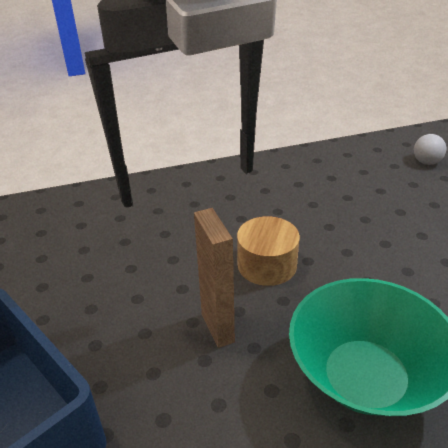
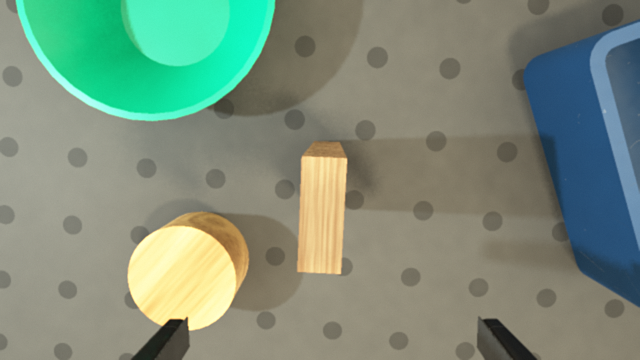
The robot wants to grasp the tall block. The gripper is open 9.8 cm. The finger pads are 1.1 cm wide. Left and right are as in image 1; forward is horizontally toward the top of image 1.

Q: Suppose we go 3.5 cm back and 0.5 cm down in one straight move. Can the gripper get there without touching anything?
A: Yes
